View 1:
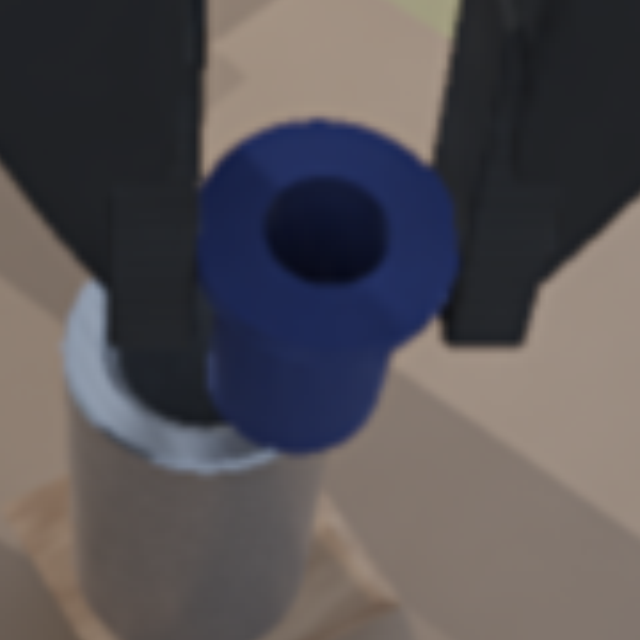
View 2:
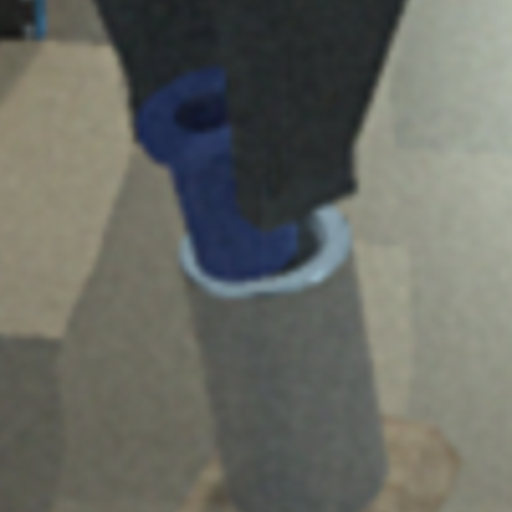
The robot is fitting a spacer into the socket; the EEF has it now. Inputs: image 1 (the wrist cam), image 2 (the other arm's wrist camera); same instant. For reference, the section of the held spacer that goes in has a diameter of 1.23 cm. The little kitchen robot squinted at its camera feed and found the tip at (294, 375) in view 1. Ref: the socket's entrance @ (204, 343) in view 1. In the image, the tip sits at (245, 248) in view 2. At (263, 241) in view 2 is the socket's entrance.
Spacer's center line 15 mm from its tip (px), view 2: (217, 144)
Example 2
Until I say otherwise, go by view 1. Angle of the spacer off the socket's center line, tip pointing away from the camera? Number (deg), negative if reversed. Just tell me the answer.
5
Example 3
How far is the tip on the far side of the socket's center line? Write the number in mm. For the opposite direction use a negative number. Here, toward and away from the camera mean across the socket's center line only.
-5.1
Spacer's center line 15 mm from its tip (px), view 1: (318, 269)
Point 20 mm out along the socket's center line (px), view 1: (216, 178)
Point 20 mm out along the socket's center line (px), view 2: (237, 99)
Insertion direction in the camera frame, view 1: [0.00, 0.57, 0.82]
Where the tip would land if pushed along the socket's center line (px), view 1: (289, 412)
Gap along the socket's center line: 5.1 mm
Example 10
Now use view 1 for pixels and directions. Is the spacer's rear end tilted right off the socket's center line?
Yes
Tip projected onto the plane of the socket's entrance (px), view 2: (252, 284)
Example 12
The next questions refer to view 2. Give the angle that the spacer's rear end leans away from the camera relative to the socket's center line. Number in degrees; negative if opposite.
-3
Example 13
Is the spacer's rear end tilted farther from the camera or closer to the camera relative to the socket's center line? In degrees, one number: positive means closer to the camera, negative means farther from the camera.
3
